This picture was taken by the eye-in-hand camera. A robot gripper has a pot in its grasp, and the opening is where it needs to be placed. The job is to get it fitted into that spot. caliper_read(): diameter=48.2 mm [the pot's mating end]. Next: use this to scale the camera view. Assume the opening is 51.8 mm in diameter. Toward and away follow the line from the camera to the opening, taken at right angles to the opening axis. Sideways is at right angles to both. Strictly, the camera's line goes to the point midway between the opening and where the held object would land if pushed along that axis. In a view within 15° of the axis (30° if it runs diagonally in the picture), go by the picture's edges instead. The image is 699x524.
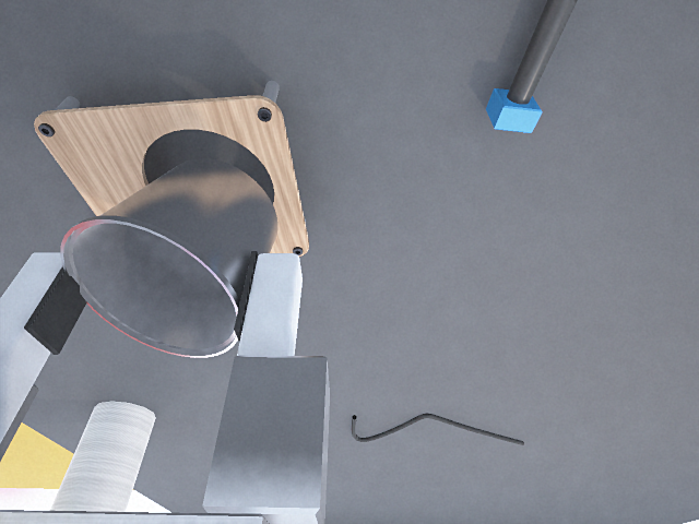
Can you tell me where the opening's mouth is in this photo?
(210, 187)
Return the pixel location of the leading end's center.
(221, 213)
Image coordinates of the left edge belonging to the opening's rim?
(142, 162)
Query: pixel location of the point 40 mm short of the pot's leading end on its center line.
(168, 278)
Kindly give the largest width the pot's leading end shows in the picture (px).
124 px
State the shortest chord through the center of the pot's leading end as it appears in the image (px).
85 px
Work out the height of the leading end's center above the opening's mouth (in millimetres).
6.1 mm
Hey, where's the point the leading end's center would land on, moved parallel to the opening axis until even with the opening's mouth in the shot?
(225, 203)
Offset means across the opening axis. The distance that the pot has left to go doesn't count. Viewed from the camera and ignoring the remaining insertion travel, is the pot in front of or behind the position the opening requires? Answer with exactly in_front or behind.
behind
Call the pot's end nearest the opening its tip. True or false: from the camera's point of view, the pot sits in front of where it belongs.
False
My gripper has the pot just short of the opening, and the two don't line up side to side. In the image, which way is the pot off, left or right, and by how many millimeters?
Right, 7.5 mm
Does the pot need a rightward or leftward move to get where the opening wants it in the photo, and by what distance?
Leftward, 7.5 mm
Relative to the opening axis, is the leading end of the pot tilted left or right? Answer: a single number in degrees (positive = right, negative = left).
14
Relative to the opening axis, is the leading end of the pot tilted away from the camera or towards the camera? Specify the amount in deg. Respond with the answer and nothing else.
Away, 1°
